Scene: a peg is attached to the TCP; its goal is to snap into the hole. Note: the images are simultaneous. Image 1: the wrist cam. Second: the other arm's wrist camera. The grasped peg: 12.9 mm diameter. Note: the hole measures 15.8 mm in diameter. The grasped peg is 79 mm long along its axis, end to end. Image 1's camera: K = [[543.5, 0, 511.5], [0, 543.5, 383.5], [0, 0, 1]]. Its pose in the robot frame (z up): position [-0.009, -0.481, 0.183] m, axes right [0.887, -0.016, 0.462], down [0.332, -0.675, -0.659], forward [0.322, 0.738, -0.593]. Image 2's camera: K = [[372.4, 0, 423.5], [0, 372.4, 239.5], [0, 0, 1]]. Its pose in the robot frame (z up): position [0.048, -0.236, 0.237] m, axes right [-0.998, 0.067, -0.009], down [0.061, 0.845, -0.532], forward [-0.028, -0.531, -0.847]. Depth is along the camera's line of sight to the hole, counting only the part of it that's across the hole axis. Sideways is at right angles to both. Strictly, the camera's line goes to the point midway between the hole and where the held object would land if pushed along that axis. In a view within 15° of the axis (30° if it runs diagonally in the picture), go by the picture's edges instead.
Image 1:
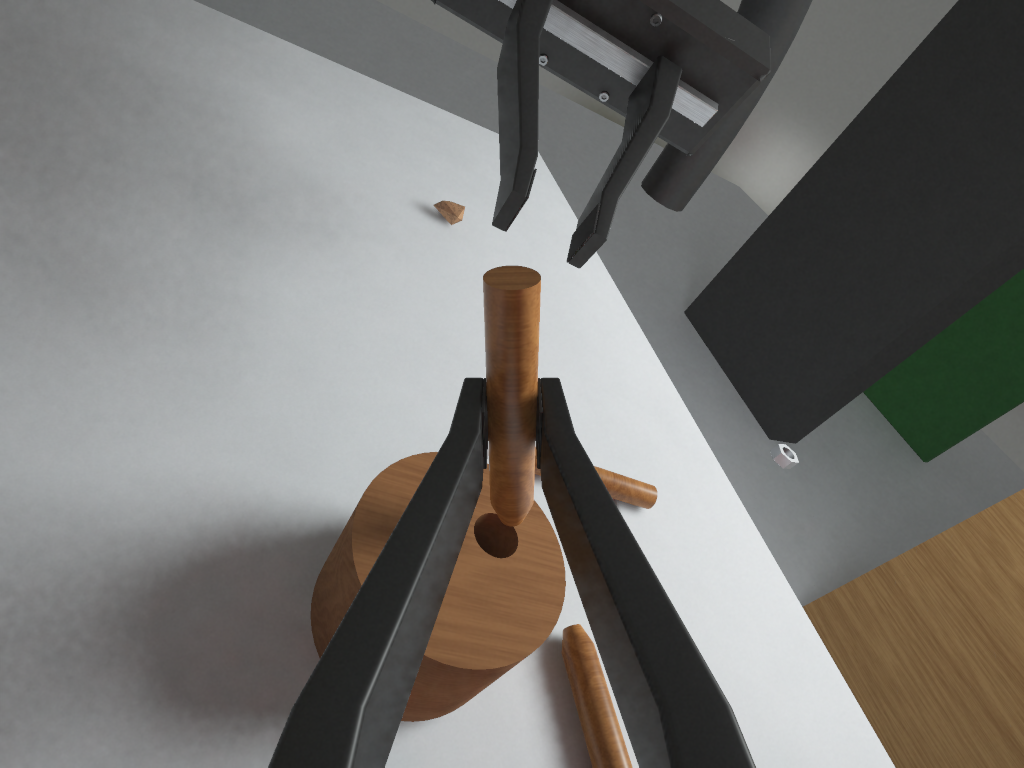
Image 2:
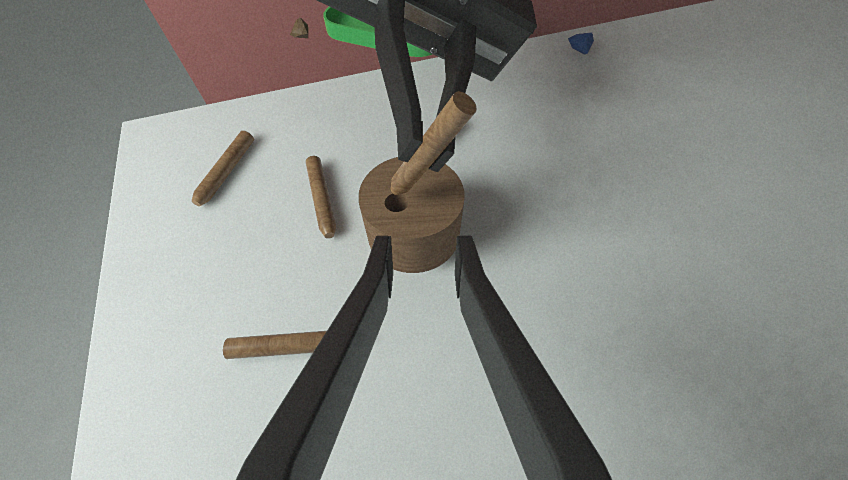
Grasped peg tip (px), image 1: (512, 516)
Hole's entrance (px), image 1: (496, 535)
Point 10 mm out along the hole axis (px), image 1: (510, 518)
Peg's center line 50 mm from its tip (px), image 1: (512, 382)
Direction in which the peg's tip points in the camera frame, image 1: [0.00, 0.81, 0.58]
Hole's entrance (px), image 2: (396, 202)
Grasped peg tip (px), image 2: (396, 190)
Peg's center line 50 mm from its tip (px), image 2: (434, 141)
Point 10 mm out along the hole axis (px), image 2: (395, 192)
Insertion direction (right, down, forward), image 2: [0.01, 0.53, 0.85]
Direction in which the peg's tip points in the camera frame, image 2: [-0.46, 0.39, 0.80]
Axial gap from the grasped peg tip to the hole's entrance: 11.7 mm
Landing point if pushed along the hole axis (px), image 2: (397, 201)
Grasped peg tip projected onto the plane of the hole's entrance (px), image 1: (494, 535)

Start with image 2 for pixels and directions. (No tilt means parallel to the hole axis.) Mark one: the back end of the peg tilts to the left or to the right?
right

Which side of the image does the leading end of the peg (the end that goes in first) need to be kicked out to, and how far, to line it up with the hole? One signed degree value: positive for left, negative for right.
-27°

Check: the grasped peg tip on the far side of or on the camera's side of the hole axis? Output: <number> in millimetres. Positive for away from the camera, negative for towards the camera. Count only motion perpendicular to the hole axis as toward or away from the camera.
0.4

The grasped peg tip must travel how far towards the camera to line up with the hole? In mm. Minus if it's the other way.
0.4

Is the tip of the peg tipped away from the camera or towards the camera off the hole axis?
Away
